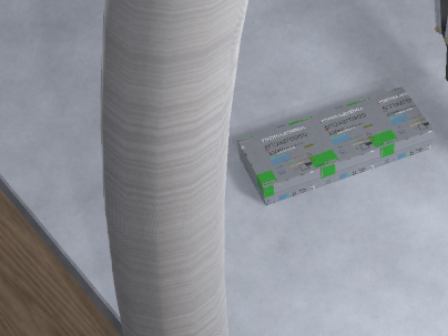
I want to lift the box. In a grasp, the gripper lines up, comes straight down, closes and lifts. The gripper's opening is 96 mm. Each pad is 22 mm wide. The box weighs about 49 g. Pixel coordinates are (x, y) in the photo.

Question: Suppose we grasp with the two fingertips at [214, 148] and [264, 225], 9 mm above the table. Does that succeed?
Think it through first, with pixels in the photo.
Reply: Way in: clear.
Between the pads: nothing. They close 2 mm to the side of it.
Answer: No
